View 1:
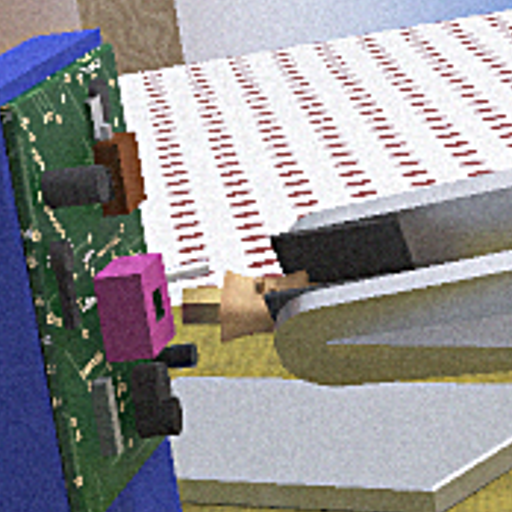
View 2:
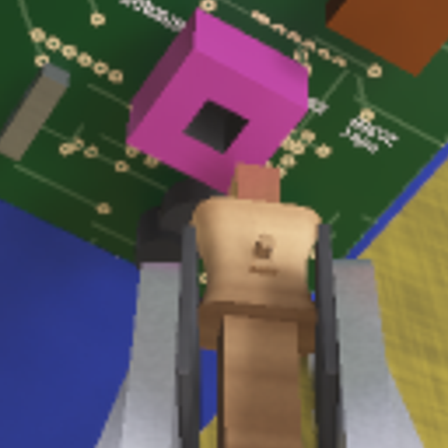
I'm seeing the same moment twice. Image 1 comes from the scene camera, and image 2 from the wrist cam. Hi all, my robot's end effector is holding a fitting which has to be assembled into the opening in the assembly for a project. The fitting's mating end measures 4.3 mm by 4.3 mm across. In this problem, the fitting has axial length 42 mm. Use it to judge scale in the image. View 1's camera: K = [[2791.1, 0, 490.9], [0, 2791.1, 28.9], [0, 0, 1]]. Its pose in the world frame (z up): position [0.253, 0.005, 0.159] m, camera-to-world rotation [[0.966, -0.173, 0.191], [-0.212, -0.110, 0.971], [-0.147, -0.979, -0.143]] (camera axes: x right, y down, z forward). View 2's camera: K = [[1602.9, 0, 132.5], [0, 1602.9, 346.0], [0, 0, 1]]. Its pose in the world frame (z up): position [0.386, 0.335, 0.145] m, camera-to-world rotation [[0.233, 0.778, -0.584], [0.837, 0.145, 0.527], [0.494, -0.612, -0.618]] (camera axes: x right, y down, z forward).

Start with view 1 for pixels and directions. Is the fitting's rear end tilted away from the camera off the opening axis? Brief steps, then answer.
If it were straight, the fitting would be seen about 74° from end-on
It's seen about 83° from end-on
Its rear end leans 83 - 74 = 9° away from the camera, so its tip points toward the camera
So: yes

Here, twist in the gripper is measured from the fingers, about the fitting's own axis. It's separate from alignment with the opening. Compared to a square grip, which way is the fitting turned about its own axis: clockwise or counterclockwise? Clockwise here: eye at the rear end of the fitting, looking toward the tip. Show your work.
Across its tip, its midline runs from [181, 294] to [183, 317]
Square in the fingers, that would run from [181, 296] to [183, 315]
So it's rolled about 12° clockwise
So: clockwise

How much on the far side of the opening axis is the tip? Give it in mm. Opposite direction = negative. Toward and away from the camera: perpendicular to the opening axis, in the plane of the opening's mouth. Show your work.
View 1: tip at [182, 306], opening at [158, 304]
View 2: tip at [253, 178], opening at [216, 126]
Let g be the gap along the axis, d the offset away from view 1's camera, and s the offset downward in view 1
s ≈ 0.7 mm
In view 1 it looks 3.6 mm out along the axis: 0.96 g + 0.28 d = 3.6
In view 2 it looks 4.1 mm across the axis (right is positive): 0.74 d - 0.67 s = 4.1
Solving: g = 1.9 mm, d = 6.2 mm
So: 6.2

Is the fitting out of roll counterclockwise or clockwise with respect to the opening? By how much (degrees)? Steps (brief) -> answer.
Across its tip, its midline runs from [181, 294] to [183, 317]
Matched to the opening, that would run from [182, 292] to [182, 319]
So it's rolled about 21° counterclockwise
So: counterclockwise, 21°
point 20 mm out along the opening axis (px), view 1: [286, 289]
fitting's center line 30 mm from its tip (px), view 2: [258, 430]
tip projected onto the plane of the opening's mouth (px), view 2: [254, 167]
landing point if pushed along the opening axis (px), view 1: [170, 307]

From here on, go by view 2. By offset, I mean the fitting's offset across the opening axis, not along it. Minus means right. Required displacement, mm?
4.0 mm

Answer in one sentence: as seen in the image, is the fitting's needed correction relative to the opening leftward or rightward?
Its needed correction is leftward.
